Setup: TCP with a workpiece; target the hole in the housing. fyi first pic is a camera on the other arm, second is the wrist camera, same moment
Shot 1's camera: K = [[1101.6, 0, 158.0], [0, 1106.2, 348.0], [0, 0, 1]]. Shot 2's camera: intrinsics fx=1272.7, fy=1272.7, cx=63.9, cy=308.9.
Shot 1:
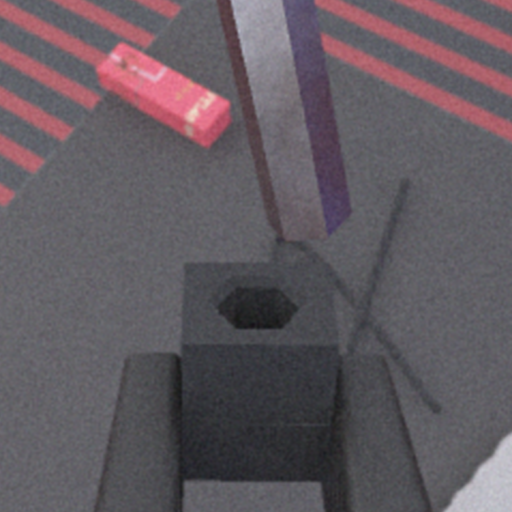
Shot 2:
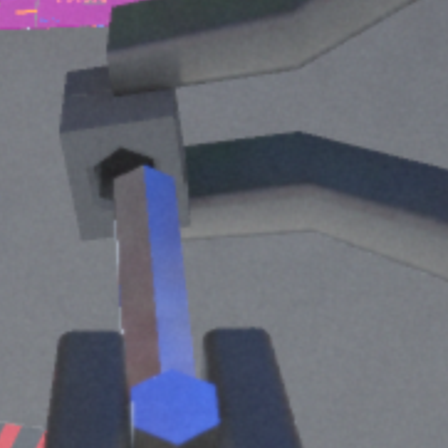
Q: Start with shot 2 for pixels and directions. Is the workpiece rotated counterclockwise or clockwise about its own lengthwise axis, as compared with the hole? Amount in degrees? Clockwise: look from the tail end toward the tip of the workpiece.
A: 9° clockwise

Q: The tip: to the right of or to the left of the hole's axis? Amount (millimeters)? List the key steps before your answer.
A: Tip at (143, 189), hole at (125, 180)
Gap along the axis ≈ 14.1 mm
Pushed straight in, it lands at (143, 145)
Its miss has a component of 17.0 px right
Scale that way ≈ 6.53 px/mm
Offset = 17.0 / 6.53 = 2.6 mm
Answer: 2.6 mm right

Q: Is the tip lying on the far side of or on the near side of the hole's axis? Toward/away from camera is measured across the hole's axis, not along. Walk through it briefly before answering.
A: Shot 2: tip at (143, 189), hole at (125, 180)
Shot 1: tip at (310, 222), hole at (258, 301)
Let g be the gap along the axis, d the offset away from shot 2's camera, and s the offset to the right in shot 2
s ≈ 2.6 mm
In shot 2 it looks 1.1 mm out along the axis: 0.46 g + 0.89 d - 0.01 s = 1.1
In shot 1 it looks 9.4 mm out along the axis: 0.8 g + 0.06 d - 0.59 s = 9.4
Solving: g = 14.1 mm, d = -6.0 mm
Answer: Near side

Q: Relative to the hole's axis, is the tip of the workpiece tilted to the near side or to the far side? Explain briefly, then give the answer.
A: If it were straight, the workpiece would be seen about 28° from end-on
It's seen about 41° from end-on
Its tail end leans 41 - 28 = 13° to the far side, so its tip points to the near side
Answer: Near side

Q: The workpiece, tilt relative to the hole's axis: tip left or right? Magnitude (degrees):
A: 3° left

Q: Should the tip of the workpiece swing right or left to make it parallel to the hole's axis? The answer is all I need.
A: Right
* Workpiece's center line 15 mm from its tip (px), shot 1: (287, 109)
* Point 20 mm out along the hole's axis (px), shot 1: (263, 162)
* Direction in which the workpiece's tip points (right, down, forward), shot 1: [0.25, 0.75, 0.61]
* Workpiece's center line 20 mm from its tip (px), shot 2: (151, 288)
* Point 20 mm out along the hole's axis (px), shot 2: (124, 246)
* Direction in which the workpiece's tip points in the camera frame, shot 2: [-0.01, -0.72, 0.69]
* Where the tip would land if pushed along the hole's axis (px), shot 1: (303, 318)
